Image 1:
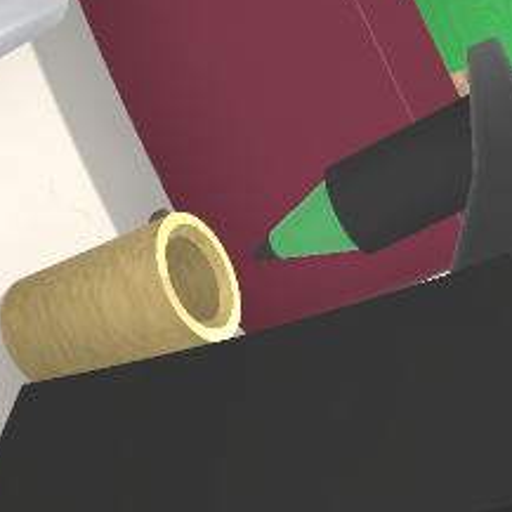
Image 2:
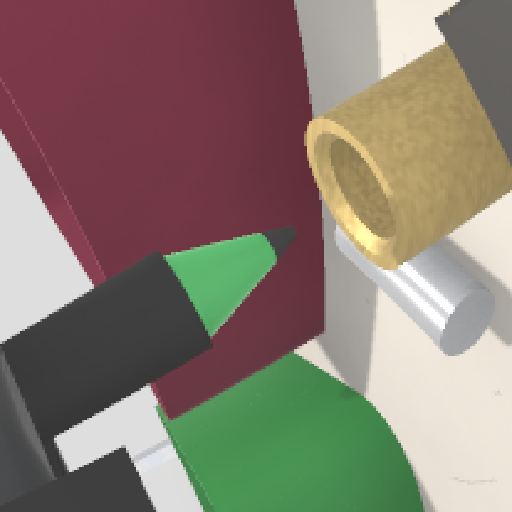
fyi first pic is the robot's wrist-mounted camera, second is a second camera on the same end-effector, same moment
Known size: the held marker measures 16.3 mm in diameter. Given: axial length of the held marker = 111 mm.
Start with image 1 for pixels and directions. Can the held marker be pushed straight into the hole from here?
No. Swing the held marker's rear end 3 degrees down in the image, pivoting on its leading end. Then slide it straight in.
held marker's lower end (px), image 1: [254, 256]
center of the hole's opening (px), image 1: [201, 275]
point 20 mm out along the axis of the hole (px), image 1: [293, 239]
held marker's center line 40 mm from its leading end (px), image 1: [458, 155]
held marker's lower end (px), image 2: [294, 230]
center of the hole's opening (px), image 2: [354, 194]
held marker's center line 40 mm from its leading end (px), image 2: [68, 367]
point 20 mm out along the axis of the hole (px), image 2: [249, 257]
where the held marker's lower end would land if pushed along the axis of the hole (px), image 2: [354, 194]
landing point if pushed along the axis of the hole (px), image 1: [201, 276]
